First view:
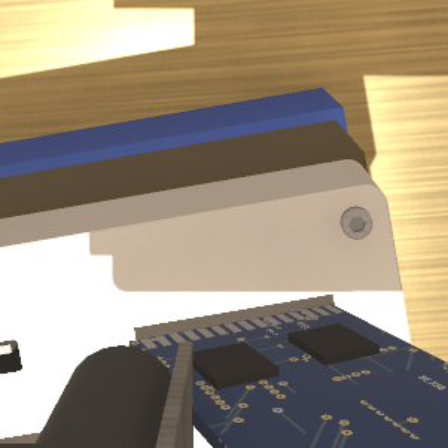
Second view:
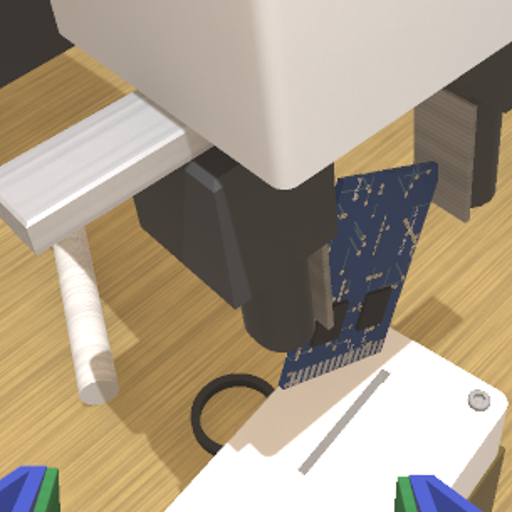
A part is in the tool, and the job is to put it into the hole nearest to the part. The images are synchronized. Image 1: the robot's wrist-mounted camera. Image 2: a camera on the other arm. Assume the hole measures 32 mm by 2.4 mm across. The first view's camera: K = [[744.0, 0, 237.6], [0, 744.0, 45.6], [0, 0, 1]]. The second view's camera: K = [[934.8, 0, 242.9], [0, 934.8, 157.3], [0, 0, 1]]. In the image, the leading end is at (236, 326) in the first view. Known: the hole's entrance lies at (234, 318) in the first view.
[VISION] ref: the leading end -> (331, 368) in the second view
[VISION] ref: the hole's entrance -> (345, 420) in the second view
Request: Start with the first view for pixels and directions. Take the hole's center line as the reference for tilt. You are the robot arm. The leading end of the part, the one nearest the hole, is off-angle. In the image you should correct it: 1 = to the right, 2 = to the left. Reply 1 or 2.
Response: 1

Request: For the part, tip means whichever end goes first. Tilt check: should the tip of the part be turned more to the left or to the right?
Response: right

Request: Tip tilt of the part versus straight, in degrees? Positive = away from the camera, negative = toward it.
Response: +5.1°

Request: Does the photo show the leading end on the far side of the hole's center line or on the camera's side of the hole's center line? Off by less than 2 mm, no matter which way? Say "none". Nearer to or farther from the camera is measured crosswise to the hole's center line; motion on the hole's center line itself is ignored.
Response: camera's side

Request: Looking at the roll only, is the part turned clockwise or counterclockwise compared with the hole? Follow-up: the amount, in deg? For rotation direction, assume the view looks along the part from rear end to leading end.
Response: clockwise, 9.8°
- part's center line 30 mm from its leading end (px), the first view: (363, 416)
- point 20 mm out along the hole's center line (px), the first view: (233, 380)
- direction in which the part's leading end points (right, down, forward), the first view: [-0.43, 0.03, 0.90]
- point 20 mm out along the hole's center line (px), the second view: (345, 367)
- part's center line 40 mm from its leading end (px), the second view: (383, 203)
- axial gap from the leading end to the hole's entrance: 14.2 mm
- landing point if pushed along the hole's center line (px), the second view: (332, 405)
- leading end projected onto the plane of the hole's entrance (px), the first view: (237, 289)
